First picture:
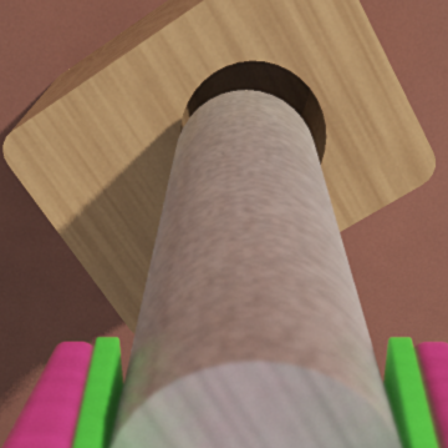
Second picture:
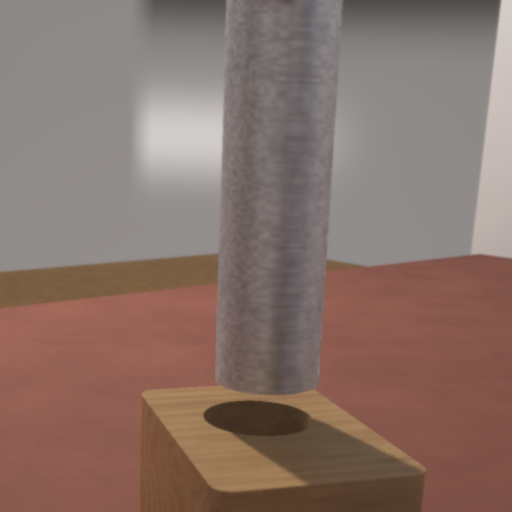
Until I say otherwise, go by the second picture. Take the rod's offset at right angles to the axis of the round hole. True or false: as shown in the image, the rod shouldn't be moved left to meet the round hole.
False
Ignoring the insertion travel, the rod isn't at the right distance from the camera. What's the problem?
It's too close to the camera.
